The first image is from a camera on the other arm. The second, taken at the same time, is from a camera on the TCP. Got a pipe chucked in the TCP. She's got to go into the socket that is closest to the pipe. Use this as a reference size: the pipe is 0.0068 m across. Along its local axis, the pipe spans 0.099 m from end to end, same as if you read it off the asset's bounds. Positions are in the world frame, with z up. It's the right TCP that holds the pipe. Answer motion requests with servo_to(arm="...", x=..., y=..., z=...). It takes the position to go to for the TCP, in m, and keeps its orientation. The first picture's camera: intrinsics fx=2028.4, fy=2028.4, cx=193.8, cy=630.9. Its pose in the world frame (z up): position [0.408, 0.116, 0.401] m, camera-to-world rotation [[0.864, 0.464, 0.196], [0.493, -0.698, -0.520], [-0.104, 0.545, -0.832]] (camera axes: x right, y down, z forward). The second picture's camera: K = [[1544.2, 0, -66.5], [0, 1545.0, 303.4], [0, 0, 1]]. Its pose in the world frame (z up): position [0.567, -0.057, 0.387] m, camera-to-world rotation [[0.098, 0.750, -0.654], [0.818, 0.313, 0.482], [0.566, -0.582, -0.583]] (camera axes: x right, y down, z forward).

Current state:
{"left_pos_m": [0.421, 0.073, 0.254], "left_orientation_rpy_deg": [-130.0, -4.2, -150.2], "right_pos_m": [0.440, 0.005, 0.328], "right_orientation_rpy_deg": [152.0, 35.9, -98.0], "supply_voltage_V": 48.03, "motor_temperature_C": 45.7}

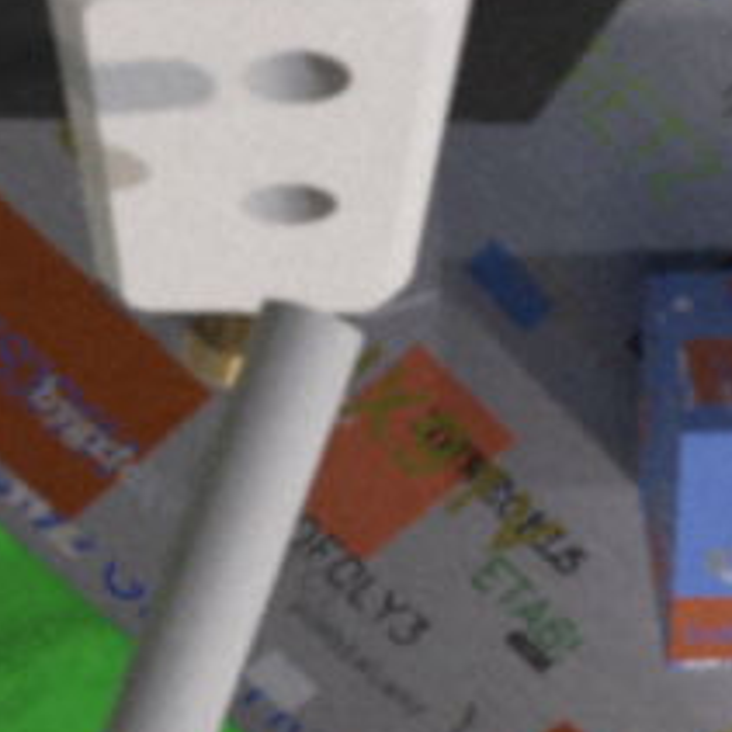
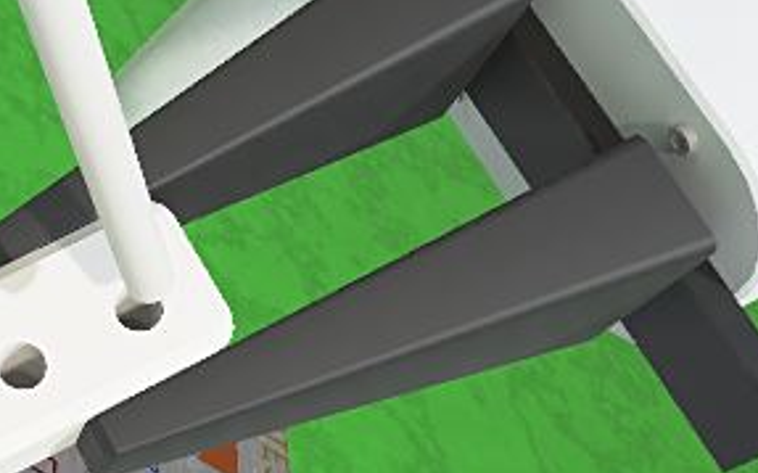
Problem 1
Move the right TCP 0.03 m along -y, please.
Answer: servo_to(arm="right", x=0.440, y=-0.025, z=0.328)
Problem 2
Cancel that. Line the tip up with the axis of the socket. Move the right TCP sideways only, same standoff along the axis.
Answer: servo_to(arm="right", x=0.439, y=0.005, z=0.329)
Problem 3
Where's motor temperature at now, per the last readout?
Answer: 45.7 C
